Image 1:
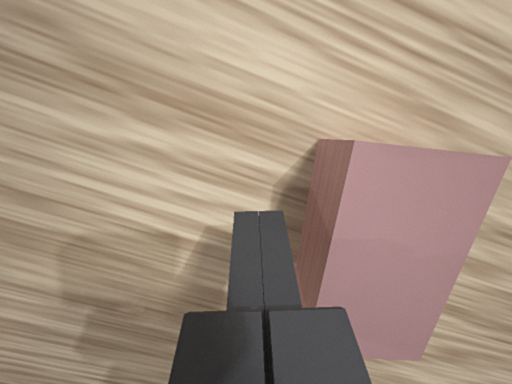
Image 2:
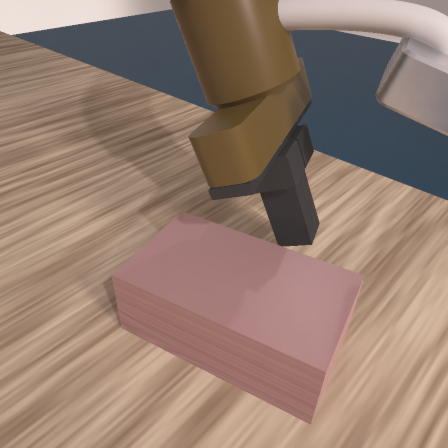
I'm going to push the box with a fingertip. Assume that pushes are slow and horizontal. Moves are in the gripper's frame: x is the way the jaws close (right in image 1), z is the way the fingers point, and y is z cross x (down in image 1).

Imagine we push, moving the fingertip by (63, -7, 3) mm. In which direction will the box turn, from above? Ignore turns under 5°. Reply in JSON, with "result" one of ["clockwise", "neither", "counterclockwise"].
{"result": "clockwise"}

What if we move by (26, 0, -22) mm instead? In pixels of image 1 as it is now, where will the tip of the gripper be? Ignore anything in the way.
(321, 262)

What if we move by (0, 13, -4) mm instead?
(258, 247)
